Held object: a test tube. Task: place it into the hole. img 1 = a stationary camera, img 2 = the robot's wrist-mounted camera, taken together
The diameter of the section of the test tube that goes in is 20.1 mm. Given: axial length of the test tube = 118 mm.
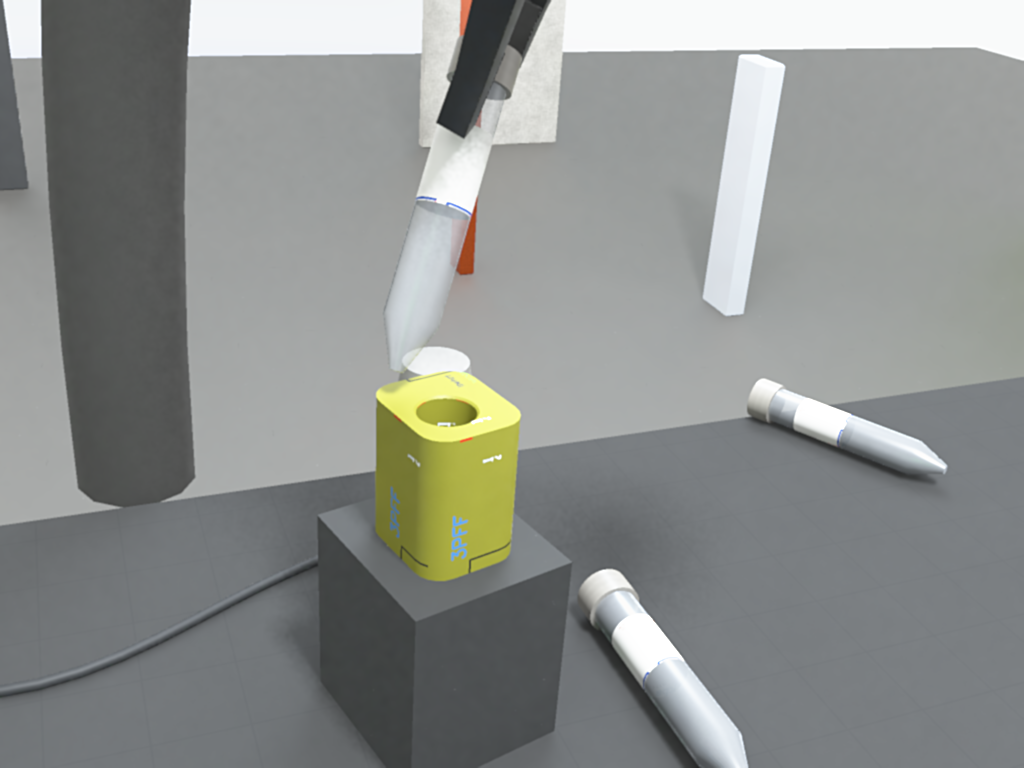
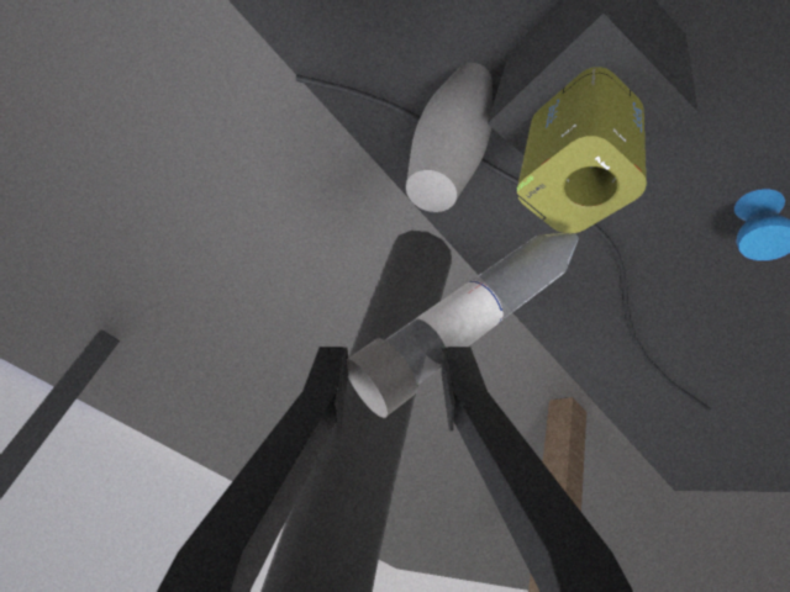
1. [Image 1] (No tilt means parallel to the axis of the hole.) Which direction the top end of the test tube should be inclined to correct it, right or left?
It should be inclined to the left.
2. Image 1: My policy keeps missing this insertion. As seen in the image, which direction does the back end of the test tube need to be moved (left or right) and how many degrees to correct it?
Left, 14 degrees
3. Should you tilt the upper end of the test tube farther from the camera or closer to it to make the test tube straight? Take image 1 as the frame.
closer
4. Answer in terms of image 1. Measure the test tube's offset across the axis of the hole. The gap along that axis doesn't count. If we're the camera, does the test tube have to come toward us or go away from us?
toward us
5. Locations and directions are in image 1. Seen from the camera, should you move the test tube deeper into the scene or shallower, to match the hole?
Shallower
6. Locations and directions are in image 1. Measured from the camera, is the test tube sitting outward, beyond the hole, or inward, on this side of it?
Outward
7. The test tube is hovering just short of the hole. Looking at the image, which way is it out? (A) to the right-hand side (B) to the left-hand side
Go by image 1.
B
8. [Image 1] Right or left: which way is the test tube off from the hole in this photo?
It's off to the left.
